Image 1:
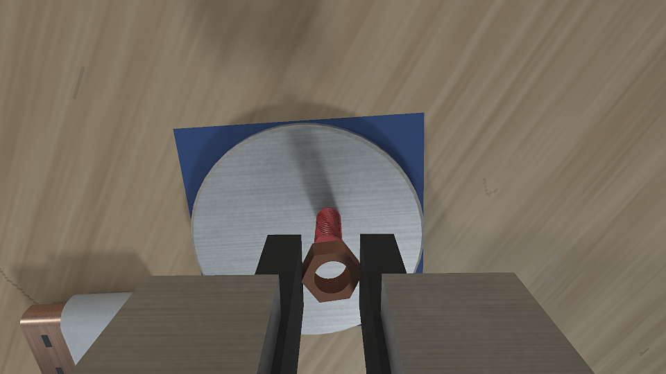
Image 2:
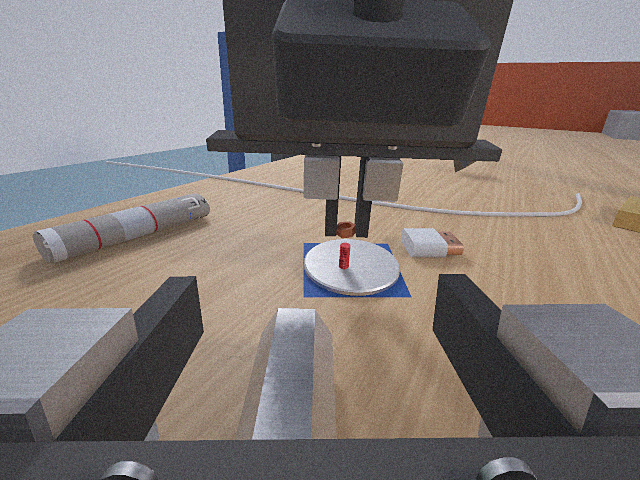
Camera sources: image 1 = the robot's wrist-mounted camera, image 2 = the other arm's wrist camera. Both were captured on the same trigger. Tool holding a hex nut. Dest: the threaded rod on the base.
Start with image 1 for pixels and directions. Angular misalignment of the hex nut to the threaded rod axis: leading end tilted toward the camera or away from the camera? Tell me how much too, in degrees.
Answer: Away, 1°
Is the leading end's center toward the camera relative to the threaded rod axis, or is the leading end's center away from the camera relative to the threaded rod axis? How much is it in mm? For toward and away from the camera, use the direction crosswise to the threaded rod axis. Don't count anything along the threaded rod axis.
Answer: Toward, 0.5 mm
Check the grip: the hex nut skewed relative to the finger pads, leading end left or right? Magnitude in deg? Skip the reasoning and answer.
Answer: Left, 6°
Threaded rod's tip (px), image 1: (328, 247)
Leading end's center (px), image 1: (329, 263)
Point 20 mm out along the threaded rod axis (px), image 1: (327, 306)
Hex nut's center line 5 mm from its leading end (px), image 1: (332, 277)
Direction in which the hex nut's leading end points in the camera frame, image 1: [-0.11, -0.32, 0.94]
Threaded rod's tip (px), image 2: (345, 244)
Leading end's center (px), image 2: (345, 233)
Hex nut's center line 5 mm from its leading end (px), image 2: (345, 225)
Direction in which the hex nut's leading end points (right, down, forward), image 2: [0.07, 0.87, 0.49]
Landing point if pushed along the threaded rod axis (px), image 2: (344, 245)
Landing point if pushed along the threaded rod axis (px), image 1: (329, 245)
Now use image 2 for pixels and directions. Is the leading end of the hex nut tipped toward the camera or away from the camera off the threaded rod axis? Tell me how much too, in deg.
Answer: Away, 2°
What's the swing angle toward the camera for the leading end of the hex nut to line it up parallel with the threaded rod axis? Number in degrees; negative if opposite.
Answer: +2
